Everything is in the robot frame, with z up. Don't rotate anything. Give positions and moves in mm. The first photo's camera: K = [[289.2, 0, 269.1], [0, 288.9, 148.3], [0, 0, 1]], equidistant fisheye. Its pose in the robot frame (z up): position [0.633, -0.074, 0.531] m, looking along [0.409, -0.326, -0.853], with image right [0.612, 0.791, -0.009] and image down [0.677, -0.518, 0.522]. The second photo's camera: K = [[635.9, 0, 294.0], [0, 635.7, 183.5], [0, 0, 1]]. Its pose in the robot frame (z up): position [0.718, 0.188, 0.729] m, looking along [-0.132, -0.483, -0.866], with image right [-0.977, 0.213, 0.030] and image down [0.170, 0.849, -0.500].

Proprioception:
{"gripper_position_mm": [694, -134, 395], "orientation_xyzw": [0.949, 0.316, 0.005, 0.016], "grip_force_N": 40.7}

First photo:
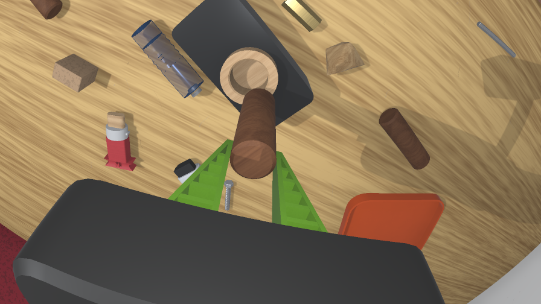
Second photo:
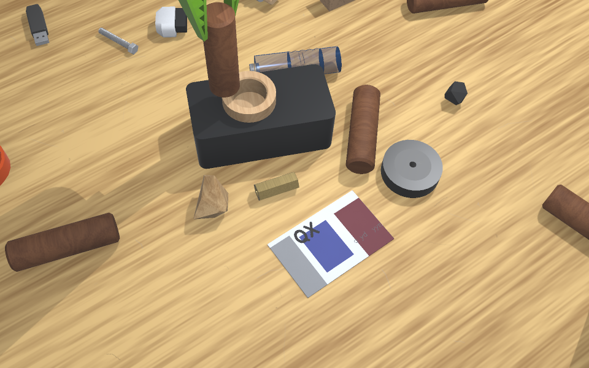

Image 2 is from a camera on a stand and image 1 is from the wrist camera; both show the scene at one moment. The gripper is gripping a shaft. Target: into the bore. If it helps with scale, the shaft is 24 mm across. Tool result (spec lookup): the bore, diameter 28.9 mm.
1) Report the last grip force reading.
40.7 N

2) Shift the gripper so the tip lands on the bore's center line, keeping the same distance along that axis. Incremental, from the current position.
[-18, 4, 0]
